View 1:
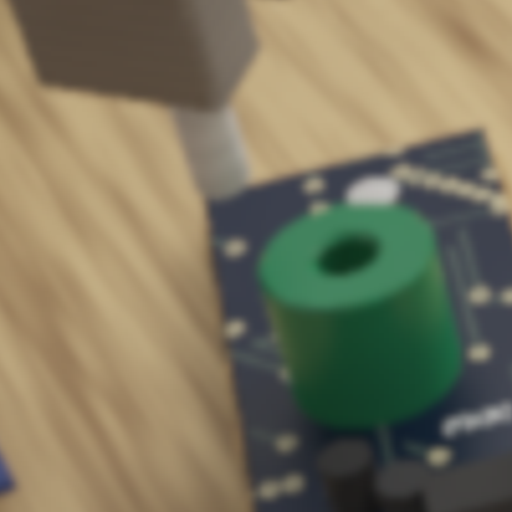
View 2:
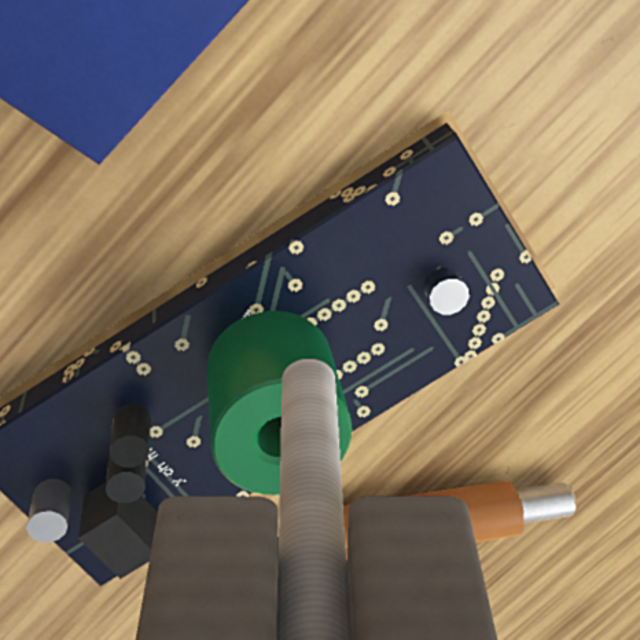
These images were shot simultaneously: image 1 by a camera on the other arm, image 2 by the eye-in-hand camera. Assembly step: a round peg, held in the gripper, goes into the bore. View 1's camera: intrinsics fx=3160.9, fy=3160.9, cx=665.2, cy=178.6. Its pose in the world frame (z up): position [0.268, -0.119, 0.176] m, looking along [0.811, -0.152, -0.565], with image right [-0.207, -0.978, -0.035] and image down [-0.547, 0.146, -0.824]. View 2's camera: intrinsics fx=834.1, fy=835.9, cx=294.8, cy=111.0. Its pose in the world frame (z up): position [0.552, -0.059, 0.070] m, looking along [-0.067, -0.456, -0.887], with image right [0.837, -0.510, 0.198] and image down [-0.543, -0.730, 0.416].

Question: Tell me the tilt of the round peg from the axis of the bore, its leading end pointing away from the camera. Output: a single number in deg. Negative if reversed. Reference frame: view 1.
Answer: 9
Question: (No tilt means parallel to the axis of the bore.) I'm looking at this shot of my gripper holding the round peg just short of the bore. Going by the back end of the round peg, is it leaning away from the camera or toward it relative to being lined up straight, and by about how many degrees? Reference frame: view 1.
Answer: Toward the camera, 9°
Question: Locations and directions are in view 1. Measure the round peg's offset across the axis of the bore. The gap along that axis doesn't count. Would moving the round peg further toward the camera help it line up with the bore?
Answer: Yes
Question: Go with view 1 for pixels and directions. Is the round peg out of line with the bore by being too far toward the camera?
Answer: No
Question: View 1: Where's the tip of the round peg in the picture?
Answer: (221, 177)
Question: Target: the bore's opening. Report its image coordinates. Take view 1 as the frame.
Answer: (344, 253)
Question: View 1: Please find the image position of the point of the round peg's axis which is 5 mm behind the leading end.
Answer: (210, 141)
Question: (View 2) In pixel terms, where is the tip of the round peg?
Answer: (308, 379)
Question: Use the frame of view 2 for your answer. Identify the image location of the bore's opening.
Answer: (282, 440)
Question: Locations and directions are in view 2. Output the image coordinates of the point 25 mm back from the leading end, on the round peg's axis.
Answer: (313, 590)
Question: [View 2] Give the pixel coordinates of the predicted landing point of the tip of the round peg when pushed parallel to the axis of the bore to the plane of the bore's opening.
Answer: (300, 347)
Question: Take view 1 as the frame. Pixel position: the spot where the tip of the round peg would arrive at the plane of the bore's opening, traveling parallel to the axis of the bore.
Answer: (236, 227)
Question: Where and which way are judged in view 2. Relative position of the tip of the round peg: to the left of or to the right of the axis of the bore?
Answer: Right
